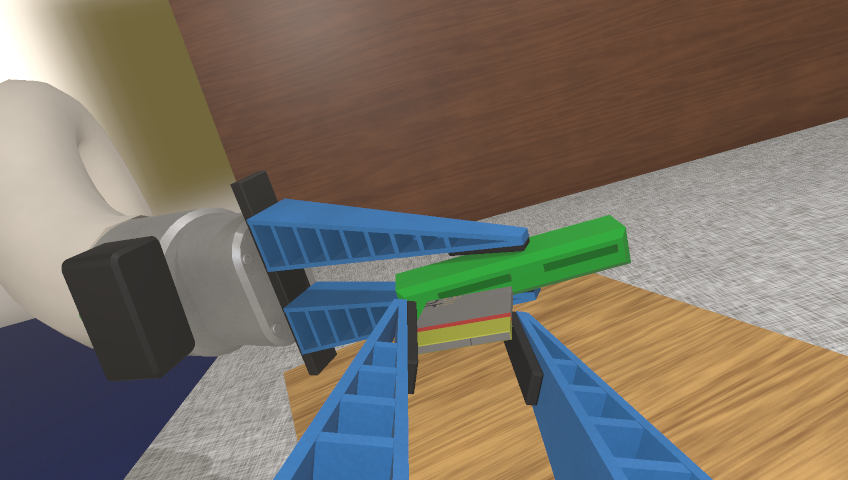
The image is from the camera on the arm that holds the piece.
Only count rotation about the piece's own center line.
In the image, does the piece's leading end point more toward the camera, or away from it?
away
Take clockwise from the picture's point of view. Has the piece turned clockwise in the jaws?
no
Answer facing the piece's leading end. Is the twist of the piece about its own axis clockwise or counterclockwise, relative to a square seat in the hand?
clockwise
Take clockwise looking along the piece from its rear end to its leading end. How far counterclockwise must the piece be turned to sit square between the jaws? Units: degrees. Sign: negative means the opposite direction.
-21
